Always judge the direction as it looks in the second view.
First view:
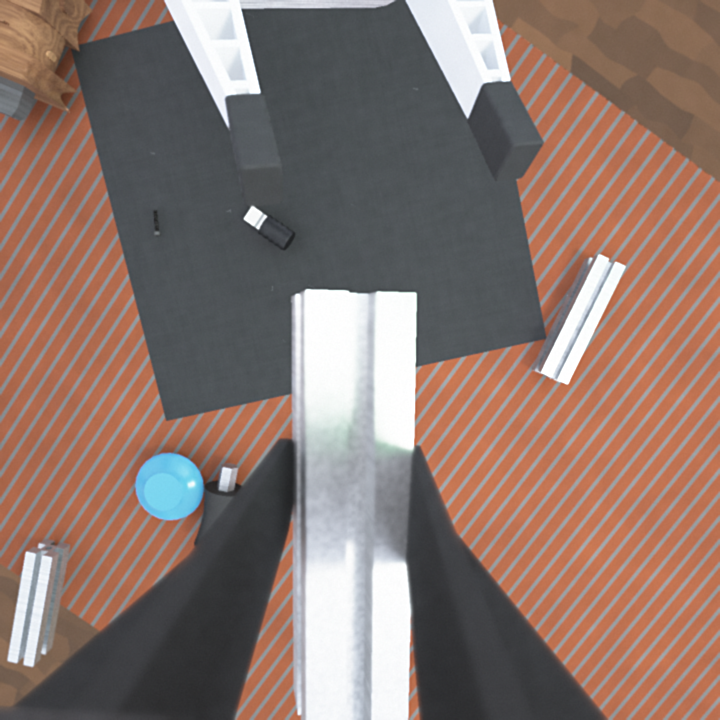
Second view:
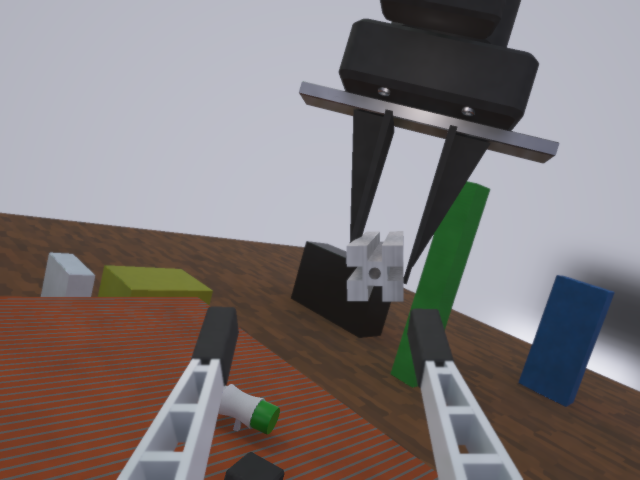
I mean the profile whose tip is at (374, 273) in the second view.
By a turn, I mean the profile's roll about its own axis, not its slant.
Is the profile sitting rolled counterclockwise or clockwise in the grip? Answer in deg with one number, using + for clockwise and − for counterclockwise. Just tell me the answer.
-17

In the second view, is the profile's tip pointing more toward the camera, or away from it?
toward

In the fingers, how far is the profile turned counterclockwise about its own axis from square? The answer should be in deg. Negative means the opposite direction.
17
